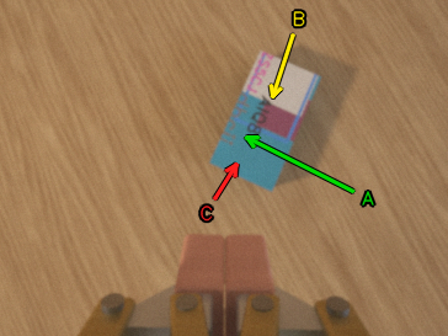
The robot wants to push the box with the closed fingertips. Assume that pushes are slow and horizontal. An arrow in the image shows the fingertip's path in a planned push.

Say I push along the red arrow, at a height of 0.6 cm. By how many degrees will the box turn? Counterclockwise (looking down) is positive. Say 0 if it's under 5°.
0
